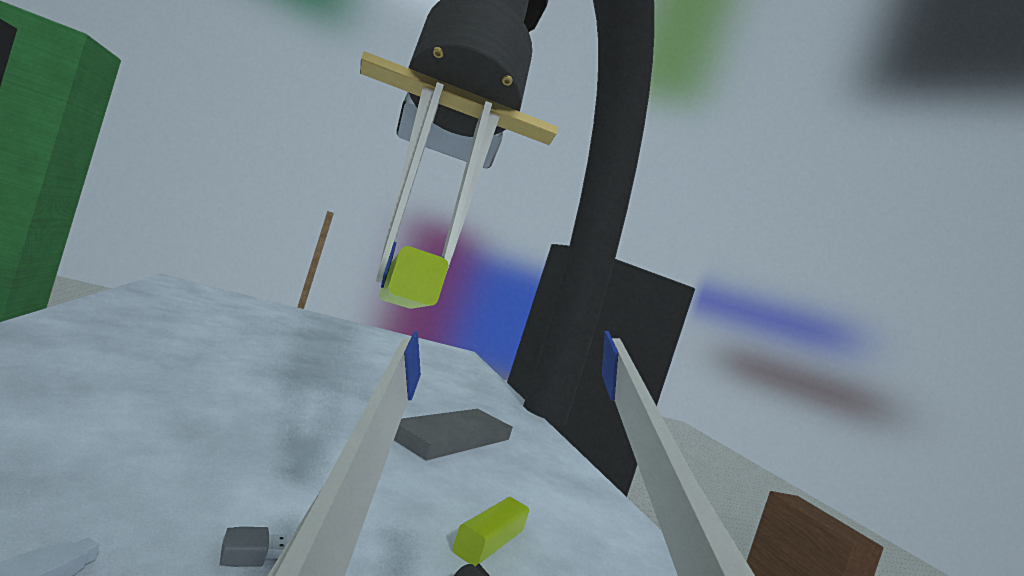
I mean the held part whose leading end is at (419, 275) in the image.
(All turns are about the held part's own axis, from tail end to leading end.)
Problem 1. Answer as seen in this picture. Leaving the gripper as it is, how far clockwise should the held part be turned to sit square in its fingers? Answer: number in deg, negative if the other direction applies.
-1.1
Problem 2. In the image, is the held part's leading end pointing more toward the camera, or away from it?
Toward
